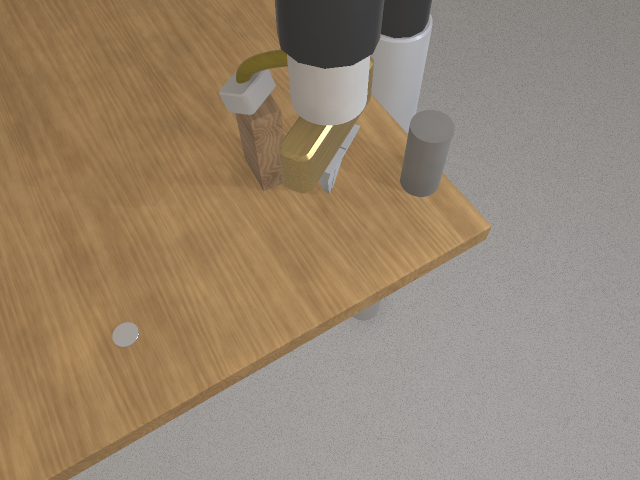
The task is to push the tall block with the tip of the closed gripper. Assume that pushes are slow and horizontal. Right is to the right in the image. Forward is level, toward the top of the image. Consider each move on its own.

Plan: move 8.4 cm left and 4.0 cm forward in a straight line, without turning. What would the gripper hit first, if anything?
The tall block

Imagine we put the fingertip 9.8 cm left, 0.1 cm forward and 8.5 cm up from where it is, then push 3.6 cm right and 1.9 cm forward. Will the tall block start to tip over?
Yes

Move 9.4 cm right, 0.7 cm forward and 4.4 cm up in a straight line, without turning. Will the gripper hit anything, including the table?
Yes
